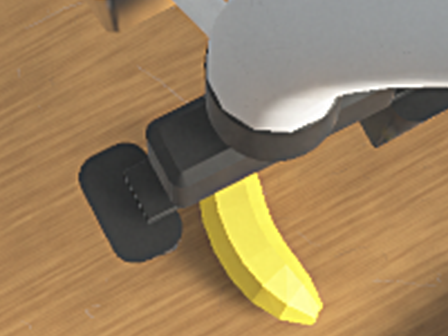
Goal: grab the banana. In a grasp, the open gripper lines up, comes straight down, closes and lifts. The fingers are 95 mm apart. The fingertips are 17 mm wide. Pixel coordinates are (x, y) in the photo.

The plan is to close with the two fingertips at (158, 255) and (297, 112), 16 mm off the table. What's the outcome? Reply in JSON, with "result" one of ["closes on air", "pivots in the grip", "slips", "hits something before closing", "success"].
{"result": "slips"}
